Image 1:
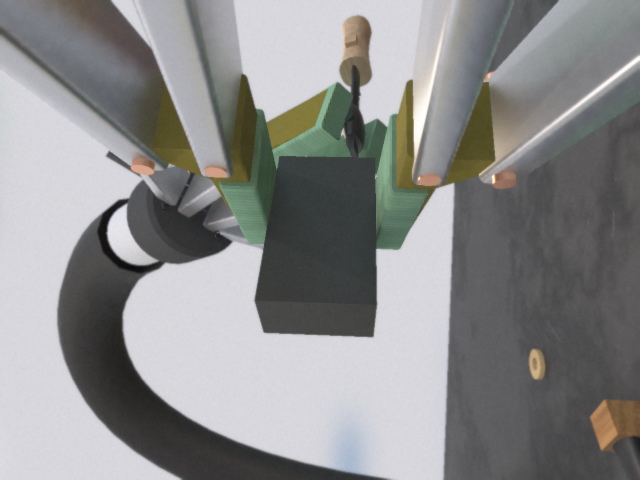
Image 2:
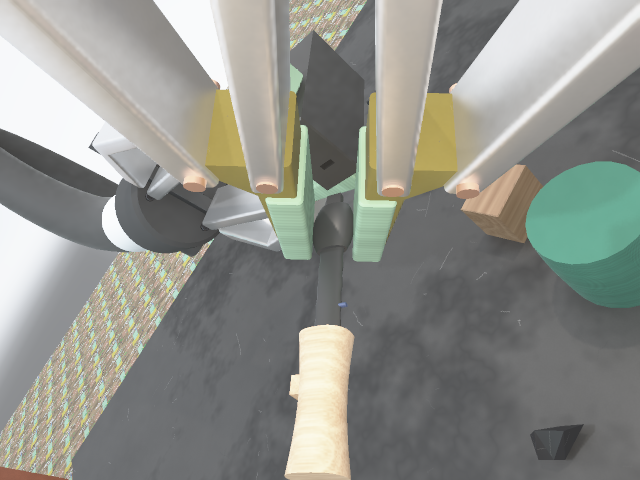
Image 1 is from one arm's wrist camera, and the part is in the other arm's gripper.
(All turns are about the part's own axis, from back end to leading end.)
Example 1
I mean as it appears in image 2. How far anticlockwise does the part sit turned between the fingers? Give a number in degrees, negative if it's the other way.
25

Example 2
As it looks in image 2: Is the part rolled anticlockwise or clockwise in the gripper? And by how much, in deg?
25° anticlockwise

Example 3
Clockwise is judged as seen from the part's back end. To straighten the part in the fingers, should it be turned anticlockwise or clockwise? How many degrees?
25° clockwise

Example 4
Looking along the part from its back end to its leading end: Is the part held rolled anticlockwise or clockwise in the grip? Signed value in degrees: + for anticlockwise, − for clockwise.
25
